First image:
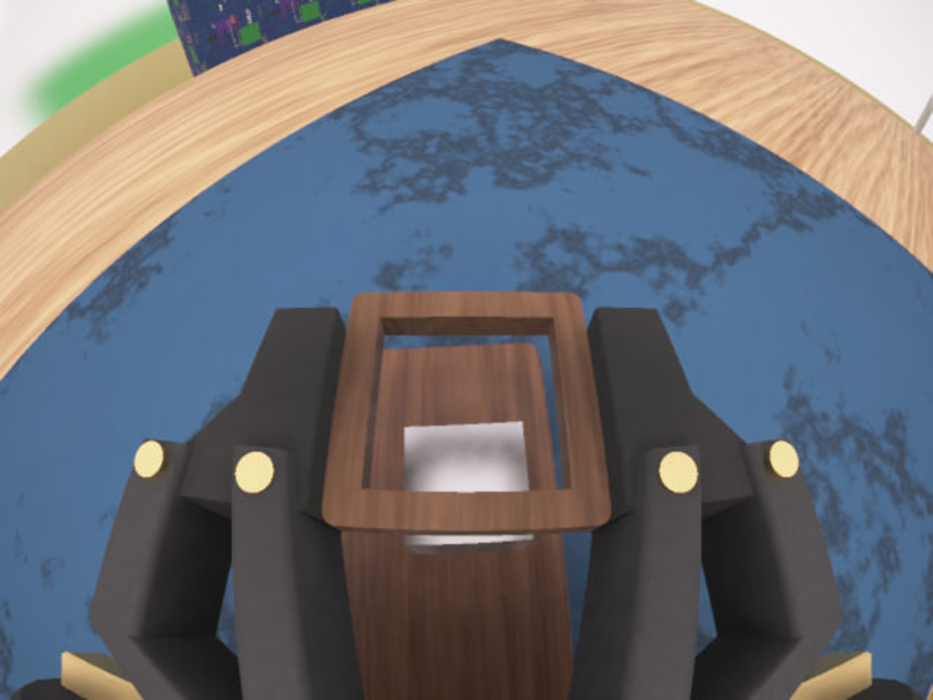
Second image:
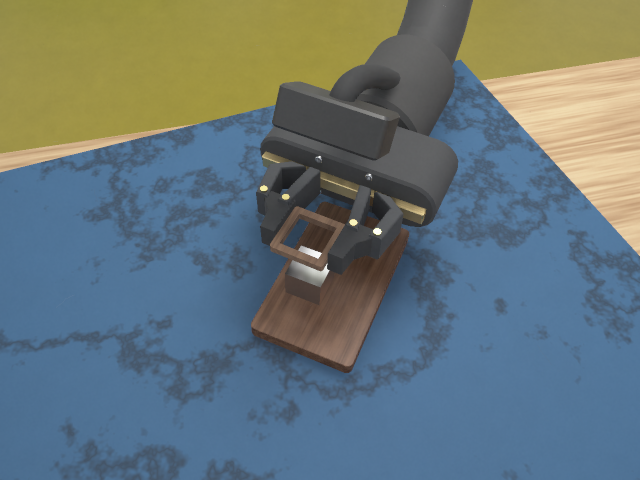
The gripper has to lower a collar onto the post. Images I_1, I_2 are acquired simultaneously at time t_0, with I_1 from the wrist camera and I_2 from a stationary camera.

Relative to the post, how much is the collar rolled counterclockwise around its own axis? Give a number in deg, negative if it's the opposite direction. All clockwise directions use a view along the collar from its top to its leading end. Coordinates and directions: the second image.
-3
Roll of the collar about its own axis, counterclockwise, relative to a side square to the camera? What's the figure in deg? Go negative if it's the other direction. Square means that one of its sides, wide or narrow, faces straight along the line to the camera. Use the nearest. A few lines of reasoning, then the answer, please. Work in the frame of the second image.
Across its leading end, its midline runs from (283, 230) to (334, 250)
Square to the camera, that would run from (279, 240) to (337, 240)
So it's rolled about 27° clockwise
Answer: -27
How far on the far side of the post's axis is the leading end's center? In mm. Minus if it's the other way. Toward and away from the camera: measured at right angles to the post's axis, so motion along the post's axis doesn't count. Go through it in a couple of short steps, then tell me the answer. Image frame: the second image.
The second image: leading end at (308, 240), post at (310, 265)
The first image: leading end at (466, 411), post at (466, 482)
Let g be the gap along the axis, d the offset away from the second image's camera, and s the offset to the right in the second image
s ≈ -1.7 mm
In the second image it looks 15.1 mm out along the axis: 0.57 g + 0.82 d = 15.1
In the first image it looks 9.7 mm out along the axis: 0.24 g - 0.91 d - 0.35 s = 9.7
Solving: g = 29.6 mm, d = -2.2 mm
Answer: -2.2
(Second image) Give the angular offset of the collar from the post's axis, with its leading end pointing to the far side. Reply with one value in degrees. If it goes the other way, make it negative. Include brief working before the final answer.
If it were straight, the collar would be seen about 37° from end-on
It's seen about 37° from end-on
Its top leans 37 - 37 = 0°
Answer: 0
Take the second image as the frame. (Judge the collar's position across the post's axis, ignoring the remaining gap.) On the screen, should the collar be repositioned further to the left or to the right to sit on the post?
It should be repositioned further to the right.
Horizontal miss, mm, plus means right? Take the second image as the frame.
-1.7 mm
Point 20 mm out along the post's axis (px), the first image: (463, 450)
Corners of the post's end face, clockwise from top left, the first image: (404, 427), (522, 421), (533, 538), (404, 544)
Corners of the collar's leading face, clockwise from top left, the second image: (296, 210), (346, 230), (322, 272), (269, 250)
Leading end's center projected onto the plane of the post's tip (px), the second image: (307, 268)
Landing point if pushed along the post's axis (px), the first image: (469, 469)
